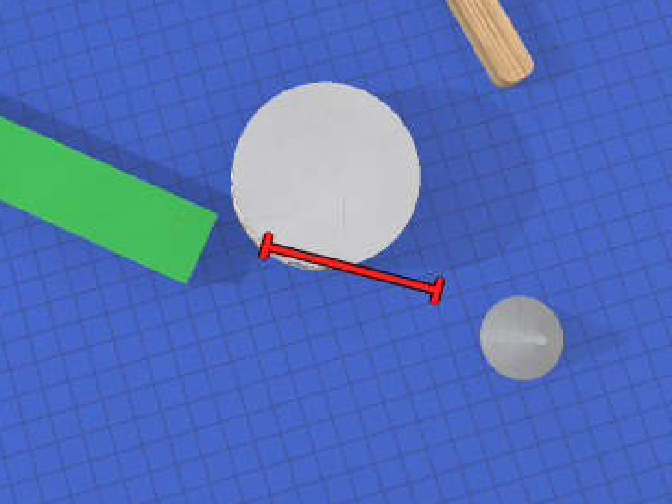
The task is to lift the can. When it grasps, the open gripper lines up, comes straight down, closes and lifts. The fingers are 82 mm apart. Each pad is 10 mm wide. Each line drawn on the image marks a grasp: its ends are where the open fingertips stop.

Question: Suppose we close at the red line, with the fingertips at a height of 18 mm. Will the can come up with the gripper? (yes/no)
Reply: no
